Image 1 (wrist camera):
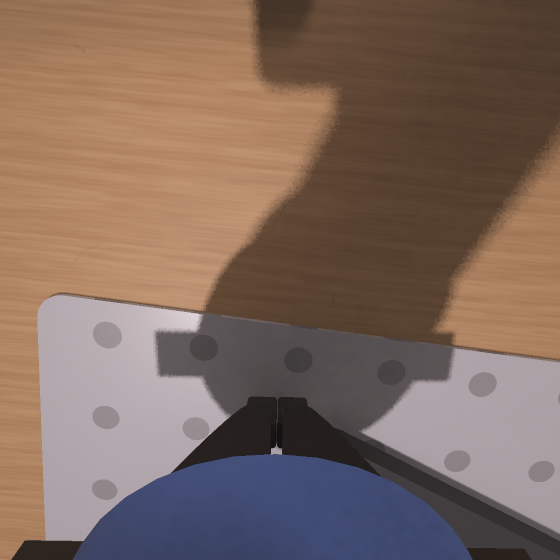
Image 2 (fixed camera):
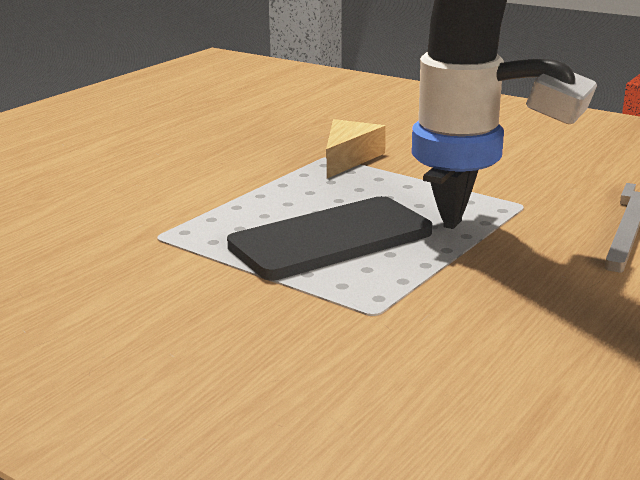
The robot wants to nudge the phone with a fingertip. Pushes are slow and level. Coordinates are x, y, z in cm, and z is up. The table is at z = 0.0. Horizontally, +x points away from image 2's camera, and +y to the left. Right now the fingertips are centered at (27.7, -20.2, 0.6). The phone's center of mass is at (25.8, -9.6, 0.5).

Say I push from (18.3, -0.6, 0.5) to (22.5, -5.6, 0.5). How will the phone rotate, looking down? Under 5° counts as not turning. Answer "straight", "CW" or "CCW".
straight
